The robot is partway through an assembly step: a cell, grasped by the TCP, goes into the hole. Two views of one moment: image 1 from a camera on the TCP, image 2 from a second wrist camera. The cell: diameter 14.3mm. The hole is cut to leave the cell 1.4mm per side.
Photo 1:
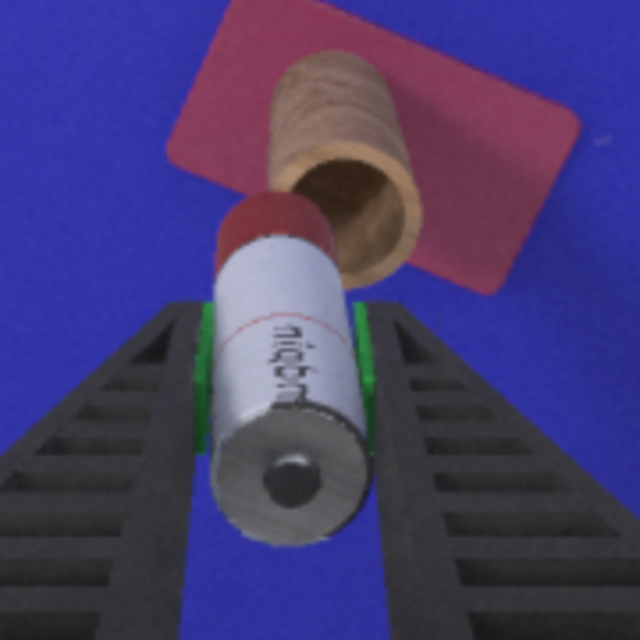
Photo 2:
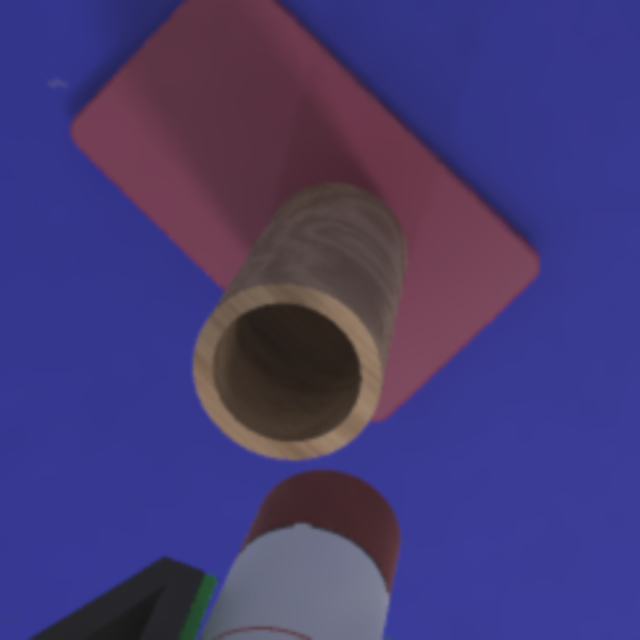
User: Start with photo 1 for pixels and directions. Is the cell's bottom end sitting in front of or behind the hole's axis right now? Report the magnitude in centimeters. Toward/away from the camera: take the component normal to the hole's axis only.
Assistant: In front, 0.6 cm
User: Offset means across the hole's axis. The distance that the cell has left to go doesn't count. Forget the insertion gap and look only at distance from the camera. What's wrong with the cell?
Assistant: Too close to the camera.
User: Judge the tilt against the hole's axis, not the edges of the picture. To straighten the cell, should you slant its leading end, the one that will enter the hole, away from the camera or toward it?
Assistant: away
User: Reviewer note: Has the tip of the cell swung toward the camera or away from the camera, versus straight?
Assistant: The tip has swung 2° toward the camera.
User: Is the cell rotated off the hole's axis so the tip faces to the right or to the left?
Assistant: Left
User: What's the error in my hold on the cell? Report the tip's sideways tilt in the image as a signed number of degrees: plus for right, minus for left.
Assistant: -2°
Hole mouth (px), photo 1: [344, 216]
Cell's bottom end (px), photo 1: [275, 244]
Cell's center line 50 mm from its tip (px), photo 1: [291, 476]
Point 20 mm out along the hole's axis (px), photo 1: [351, 273]
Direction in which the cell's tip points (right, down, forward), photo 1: [-0.04, -0.23, 0.97]
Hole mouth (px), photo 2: [286, 373]
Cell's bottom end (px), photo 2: [328, 533]
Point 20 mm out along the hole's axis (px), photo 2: [259, 441]
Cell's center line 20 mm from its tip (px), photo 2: [297, 626]
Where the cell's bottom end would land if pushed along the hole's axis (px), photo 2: [350, 442]
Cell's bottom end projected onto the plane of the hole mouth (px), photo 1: [276, 180]
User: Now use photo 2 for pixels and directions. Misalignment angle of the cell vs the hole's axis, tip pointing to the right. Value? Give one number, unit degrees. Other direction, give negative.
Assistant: 2
